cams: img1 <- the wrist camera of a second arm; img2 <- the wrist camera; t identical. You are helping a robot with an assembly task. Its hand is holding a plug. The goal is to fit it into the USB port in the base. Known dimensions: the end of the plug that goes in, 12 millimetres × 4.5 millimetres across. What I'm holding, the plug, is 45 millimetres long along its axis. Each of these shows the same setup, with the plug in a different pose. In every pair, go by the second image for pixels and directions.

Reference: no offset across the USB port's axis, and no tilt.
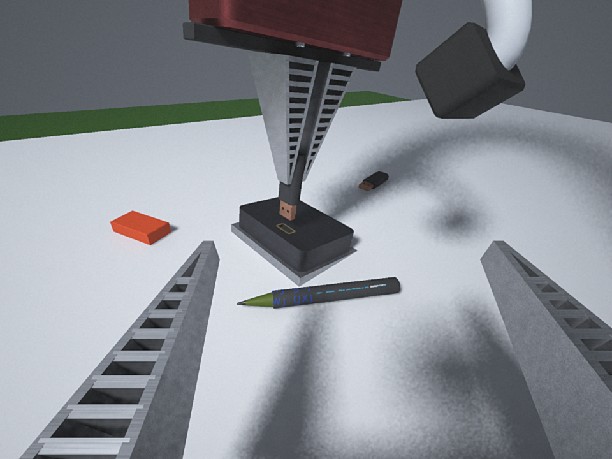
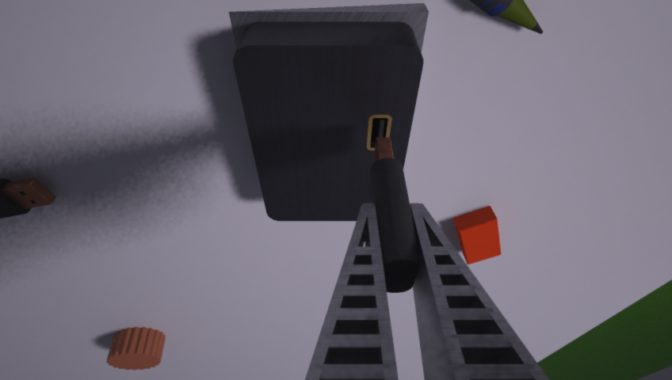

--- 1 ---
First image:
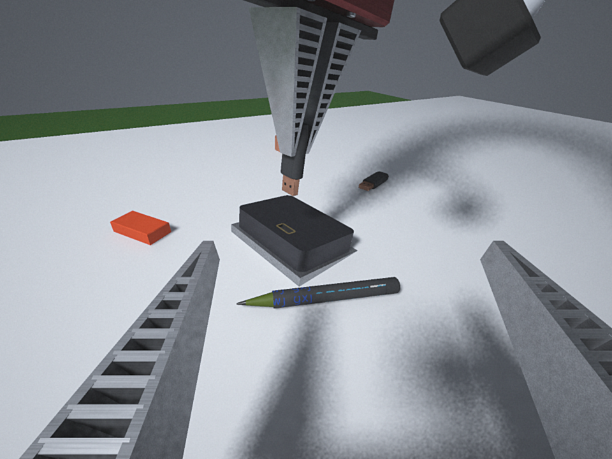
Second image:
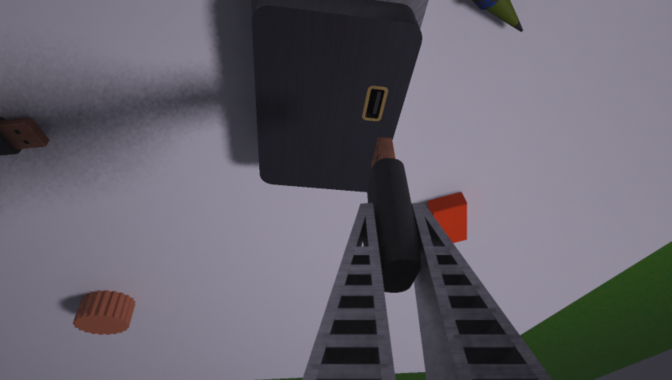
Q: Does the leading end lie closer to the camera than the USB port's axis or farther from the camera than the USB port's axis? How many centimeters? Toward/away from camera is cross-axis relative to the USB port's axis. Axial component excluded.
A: 0.0 cm

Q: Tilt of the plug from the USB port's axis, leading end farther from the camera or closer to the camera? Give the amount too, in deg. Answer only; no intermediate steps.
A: 0°

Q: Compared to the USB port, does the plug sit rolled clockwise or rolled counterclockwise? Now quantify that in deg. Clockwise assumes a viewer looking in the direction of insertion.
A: 0°
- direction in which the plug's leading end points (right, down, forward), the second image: [0.00, -0.72, 0.69]

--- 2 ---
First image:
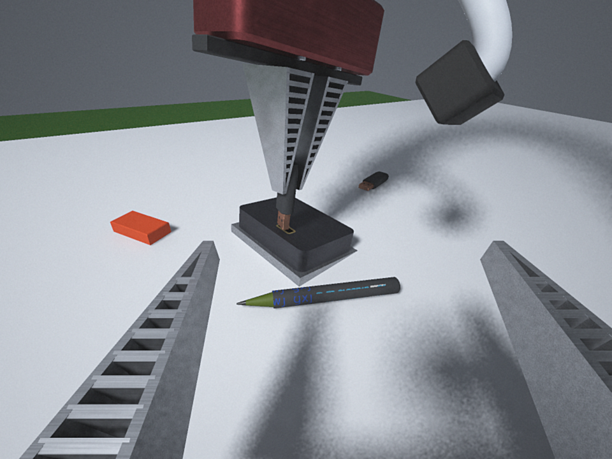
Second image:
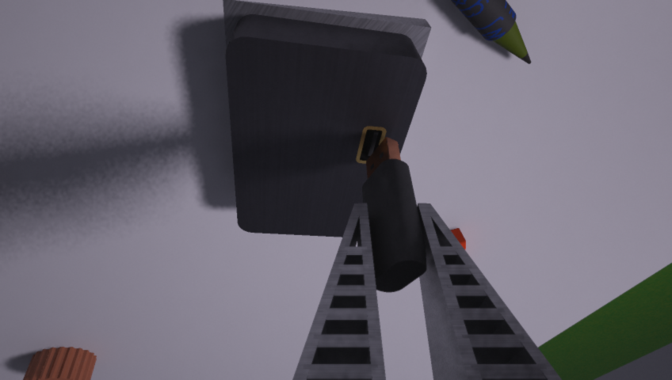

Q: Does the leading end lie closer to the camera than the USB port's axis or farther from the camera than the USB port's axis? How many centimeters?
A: 0.1 cm farther

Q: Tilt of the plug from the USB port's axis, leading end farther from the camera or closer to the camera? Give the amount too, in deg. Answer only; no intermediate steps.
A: 2° closer

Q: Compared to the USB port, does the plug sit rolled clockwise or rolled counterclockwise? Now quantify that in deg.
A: 20° clockwise
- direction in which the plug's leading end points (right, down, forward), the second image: [0.00, -0.73, 0.69]

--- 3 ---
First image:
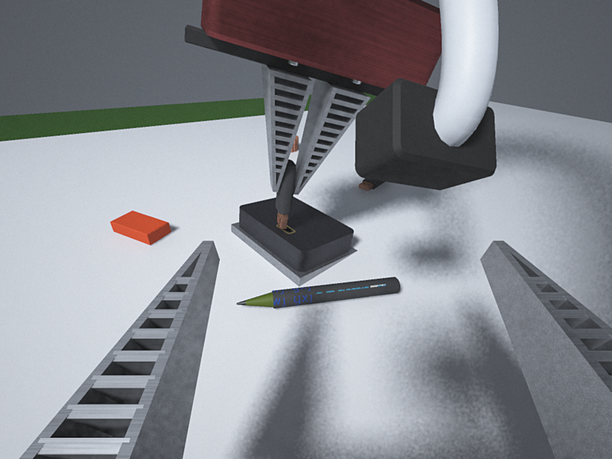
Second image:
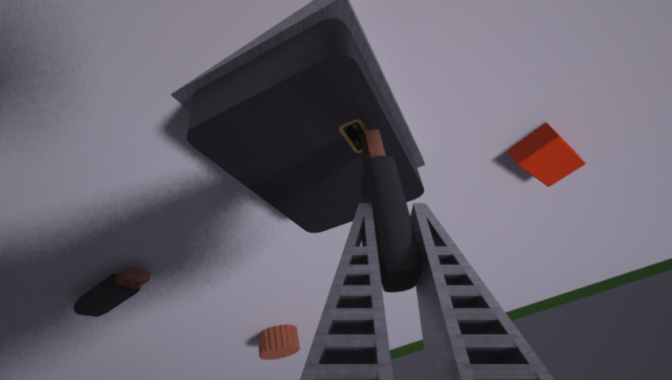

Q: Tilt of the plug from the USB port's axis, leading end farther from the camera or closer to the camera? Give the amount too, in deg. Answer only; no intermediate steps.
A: 0°

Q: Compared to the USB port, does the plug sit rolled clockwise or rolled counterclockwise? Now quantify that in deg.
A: 27° clockwise
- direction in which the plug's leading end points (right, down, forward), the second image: [-0.12, -0.81, 0.57]
